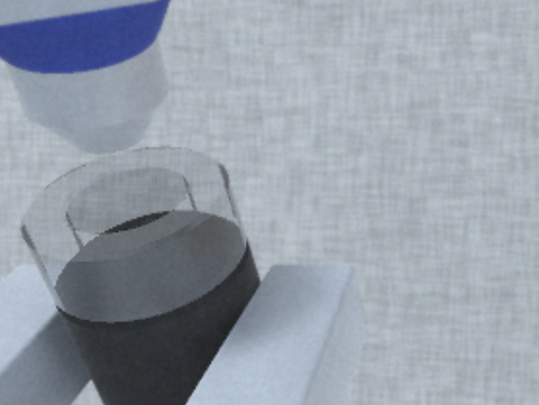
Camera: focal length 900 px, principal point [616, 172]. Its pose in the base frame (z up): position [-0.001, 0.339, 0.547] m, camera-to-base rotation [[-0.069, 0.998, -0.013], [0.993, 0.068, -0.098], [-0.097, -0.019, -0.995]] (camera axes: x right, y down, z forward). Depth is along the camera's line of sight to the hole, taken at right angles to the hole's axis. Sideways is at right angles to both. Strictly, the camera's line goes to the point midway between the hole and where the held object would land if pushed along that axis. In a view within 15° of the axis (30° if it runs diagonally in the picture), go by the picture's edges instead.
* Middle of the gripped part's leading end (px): [110, 135]
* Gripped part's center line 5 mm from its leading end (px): [93, 79]
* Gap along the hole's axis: 11.6 mm
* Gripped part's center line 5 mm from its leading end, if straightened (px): [88, 78]
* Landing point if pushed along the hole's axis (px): [154, 252]

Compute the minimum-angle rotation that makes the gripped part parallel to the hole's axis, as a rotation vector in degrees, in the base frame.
[3, -1, 4]

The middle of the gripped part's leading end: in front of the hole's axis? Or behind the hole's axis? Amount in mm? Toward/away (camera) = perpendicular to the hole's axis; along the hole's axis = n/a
9.9 mm in front

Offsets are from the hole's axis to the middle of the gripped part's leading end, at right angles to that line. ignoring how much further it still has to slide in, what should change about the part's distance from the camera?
make it farther

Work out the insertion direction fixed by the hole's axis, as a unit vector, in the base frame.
[0.81, 0.00, -0.58]

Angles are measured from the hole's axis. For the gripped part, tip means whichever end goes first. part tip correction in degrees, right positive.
3

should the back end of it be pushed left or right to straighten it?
left

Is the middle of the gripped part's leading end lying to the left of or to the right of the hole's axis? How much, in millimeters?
0.4 mm right

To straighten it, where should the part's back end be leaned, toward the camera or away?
It should be leaned away from the camera.

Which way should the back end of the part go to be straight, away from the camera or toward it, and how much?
Away from the camera, 4 degrees.

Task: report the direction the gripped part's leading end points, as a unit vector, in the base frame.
[0.80, -0.08, -0.59]
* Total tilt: 5°
